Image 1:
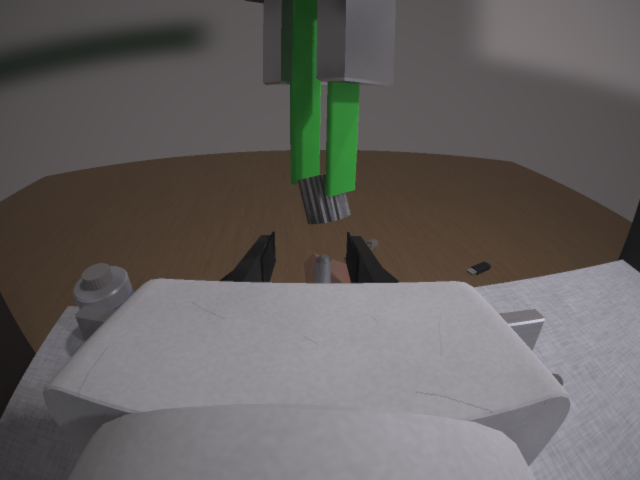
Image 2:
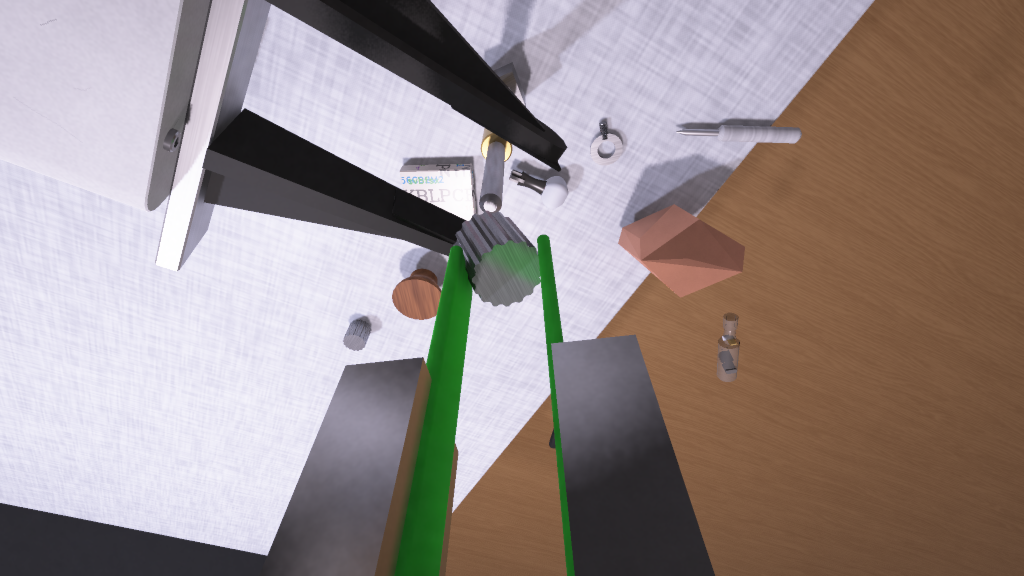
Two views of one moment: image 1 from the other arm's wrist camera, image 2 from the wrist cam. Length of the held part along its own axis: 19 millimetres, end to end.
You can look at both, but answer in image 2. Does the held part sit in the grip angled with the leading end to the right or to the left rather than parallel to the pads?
Left

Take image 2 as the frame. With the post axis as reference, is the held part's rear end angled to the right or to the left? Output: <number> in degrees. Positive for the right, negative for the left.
19

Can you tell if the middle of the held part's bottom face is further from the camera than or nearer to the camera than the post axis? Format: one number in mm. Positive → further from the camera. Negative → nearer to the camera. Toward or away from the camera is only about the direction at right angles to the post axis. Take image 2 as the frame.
2.1

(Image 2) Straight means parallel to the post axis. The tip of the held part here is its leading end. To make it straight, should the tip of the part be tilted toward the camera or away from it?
The tip should be tilted 7° toward the camera.
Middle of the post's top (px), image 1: (323, 256)
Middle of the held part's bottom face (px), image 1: (329, 218)
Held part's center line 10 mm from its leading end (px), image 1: (324, 195)
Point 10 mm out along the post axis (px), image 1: (324, 237)
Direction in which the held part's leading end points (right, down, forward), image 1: [0.22, 0.95, 0.21]
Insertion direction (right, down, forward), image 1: [-0.02, 0.89, 0.46]
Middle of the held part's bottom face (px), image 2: (486, 242)
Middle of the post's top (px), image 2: (490, 206)
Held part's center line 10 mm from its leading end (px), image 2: (497, 258)
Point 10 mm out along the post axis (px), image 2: (488, 221)
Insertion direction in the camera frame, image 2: [0.01, -0.59, 0.80]
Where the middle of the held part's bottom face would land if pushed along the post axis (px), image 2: (489, 212)
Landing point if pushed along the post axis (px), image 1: (327, 255)
